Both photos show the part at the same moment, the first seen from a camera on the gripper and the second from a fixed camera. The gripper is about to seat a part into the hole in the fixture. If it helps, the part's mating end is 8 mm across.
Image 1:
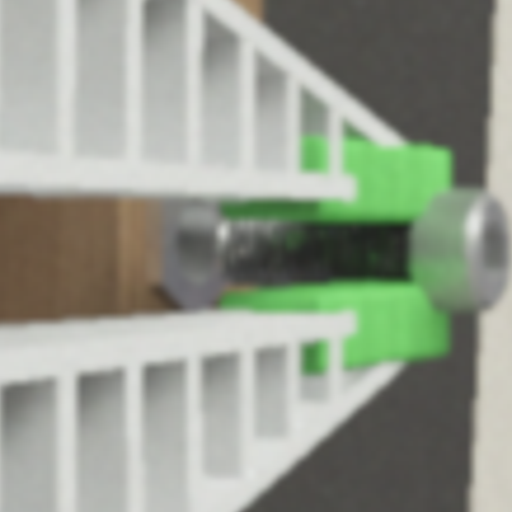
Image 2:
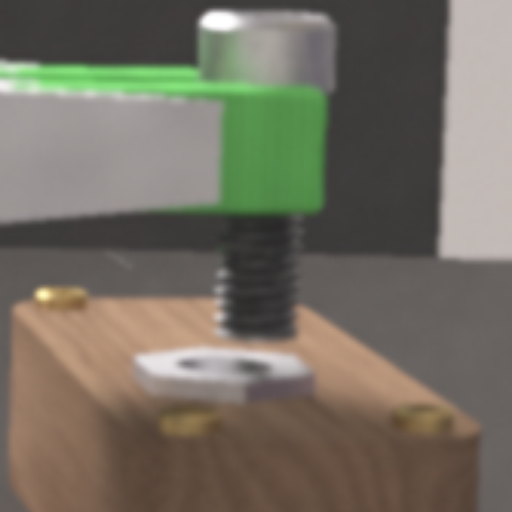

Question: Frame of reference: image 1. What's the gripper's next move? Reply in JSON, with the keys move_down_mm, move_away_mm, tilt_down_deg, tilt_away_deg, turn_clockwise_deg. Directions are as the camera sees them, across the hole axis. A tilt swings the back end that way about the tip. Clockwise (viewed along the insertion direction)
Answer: {"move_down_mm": -1.1, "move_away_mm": -2.7, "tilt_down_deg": 0, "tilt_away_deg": 0, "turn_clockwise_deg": 0}
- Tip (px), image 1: (232, 251)
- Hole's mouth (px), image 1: (197, 240)
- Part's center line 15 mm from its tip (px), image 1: (361, 251)
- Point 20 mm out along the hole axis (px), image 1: (370, 241)
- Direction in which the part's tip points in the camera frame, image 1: [-0.92, 0.00, 0.39]
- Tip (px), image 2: (256, 336)
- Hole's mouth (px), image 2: (224, 364)
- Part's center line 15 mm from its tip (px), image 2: (262, 175)
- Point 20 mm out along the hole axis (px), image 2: (231, 150)
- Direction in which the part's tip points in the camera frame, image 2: [-0.03, 0.99, 0.13]
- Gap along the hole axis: 2.8 mm
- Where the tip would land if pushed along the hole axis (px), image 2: (255, 366)
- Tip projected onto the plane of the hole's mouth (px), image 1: (209, 250)
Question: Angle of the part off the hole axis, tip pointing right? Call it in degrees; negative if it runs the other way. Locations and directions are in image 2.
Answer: 0
